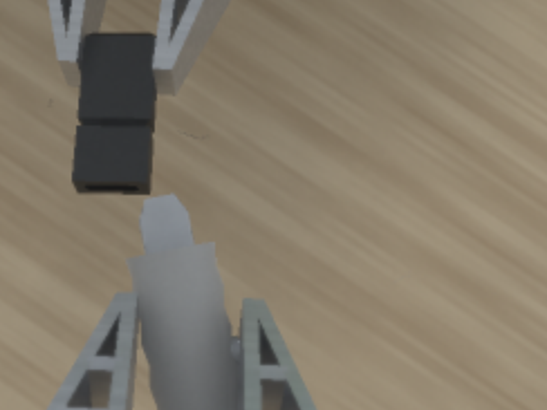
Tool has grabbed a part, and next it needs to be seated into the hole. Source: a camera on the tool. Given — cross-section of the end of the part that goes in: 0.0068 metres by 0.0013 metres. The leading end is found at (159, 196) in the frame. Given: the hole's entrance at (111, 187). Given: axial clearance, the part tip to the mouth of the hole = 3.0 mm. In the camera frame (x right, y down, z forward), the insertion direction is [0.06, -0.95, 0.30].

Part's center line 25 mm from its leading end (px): (195, 382)
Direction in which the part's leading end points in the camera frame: [-0.19, -0.98, 0.04]
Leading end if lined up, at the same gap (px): (110, 208)
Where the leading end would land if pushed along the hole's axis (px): (160, 175)
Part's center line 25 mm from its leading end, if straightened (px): (148, 384)

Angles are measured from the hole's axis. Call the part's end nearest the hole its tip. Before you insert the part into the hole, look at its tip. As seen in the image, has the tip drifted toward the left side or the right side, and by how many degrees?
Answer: The left side, 14.8 degrees

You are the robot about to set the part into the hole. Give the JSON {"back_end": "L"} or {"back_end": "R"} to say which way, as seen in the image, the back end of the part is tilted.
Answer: {"back_end": "R"}

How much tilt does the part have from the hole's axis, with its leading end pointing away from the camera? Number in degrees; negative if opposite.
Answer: -14.7

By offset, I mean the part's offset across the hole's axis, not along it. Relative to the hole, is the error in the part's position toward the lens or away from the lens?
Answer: Toward the lens
